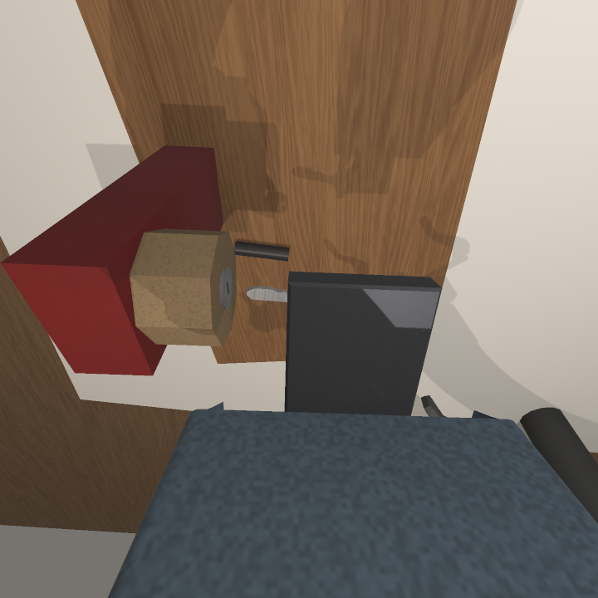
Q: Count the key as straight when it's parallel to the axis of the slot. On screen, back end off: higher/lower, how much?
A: Lower, 2°
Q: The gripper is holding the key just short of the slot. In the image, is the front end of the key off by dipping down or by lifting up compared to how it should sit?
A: up
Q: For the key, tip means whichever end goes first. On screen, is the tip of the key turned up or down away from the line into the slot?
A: up
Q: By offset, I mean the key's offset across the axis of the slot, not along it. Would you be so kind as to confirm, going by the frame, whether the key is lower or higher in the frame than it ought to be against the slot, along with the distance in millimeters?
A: Lower, 1.6 mm
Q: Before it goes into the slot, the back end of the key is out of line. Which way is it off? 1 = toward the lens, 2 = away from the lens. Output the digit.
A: 2
